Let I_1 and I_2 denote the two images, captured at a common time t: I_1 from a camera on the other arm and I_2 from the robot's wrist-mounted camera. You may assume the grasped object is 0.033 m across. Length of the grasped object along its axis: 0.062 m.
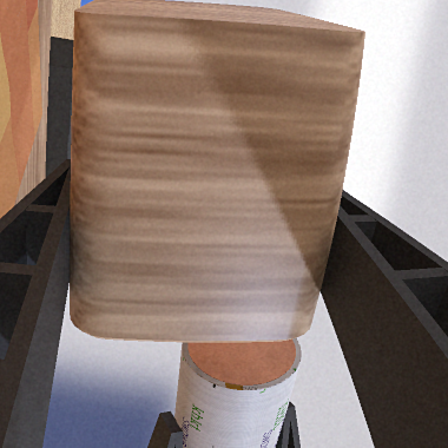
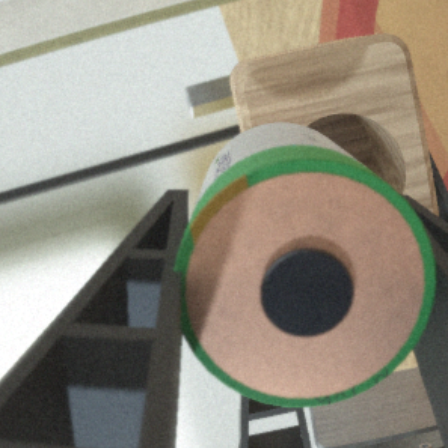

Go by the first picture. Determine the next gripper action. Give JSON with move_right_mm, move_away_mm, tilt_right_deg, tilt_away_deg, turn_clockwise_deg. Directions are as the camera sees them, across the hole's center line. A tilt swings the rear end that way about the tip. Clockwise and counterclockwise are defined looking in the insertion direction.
{"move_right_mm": -17.2, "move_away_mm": -9.0, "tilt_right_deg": -2, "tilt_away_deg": -2, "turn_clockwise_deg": 0}
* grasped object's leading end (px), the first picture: (242,346)
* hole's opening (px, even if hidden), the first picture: (186,263)
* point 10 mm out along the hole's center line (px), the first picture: (182,298)
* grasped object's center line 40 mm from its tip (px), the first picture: (224,436)
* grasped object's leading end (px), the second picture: (280,199)
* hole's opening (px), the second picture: (343,177)
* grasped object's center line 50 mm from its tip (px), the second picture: (299,266)
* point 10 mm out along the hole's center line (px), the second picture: (351,185)
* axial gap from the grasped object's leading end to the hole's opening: 30 mm
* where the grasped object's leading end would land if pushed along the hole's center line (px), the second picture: (268,175)
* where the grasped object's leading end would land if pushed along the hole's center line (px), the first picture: (260,253)
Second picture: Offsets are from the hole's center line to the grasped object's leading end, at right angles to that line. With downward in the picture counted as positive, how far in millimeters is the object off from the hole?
-1 mm
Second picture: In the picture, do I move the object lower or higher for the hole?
Move it lower in the picture.
